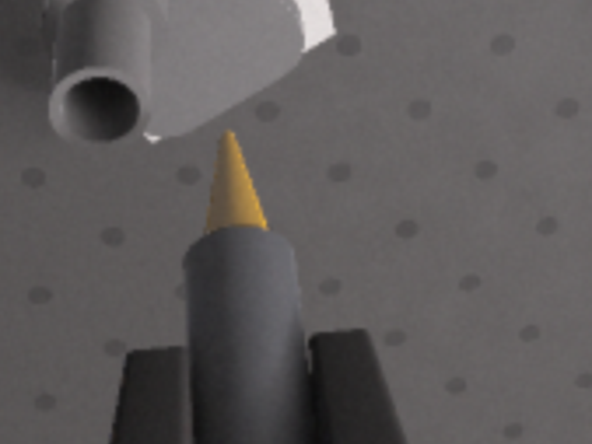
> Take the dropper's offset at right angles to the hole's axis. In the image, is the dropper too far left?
No
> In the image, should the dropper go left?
Yes
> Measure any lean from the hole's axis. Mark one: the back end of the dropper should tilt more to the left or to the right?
left
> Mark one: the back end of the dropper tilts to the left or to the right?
right
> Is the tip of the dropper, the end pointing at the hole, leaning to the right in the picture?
No
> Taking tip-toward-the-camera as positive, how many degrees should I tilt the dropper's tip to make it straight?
-14 degrees
